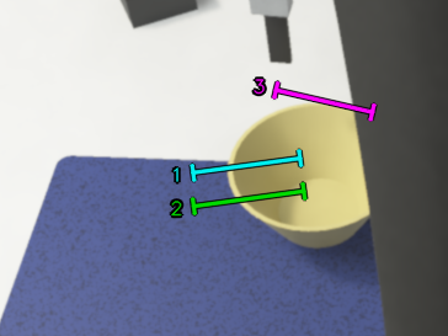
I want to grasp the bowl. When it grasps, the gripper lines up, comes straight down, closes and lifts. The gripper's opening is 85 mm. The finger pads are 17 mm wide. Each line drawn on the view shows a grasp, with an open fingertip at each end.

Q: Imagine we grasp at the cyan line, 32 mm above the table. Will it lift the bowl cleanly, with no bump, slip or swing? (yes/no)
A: no
